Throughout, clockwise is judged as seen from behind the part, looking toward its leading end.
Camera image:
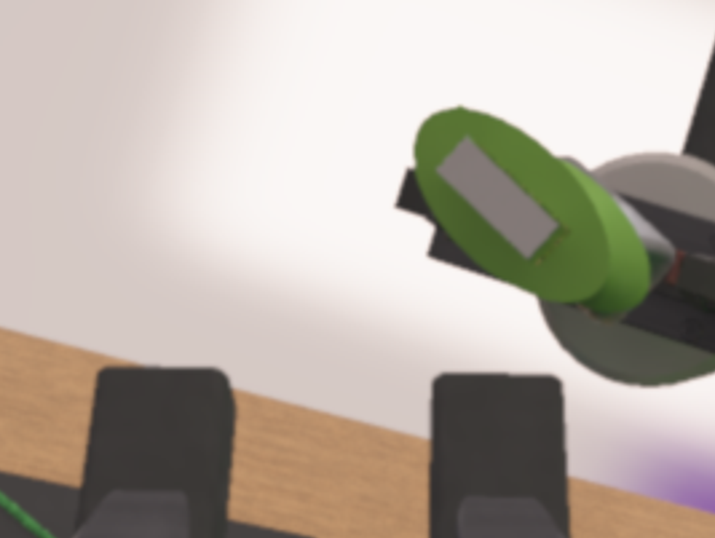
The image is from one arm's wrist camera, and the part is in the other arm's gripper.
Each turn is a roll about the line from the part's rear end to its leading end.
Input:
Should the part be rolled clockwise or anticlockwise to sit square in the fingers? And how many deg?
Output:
25.2 degrees clockwise
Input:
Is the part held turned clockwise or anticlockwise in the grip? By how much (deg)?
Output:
25.2 degrees anticlockwise
